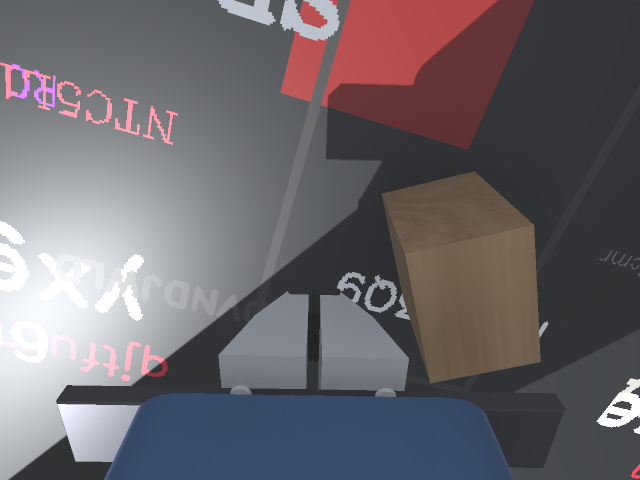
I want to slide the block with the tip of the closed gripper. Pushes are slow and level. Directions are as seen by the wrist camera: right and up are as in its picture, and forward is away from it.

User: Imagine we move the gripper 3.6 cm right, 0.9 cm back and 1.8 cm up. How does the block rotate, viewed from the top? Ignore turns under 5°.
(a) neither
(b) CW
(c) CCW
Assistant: b

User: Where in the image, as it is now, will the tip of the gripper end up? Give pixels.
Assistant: (420, 260)

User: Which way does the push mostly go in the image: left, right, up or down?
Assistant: right

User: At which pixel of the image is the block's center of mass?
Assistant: (453, 270)

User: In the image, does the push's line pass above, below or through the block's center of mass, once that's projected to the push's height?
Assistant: Above it

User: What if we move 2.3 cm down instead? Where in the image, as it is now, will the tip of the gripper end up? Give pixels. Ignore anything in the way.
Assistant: (313, 375)

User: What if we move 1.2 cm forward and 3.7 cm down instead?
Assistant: (314, 402)
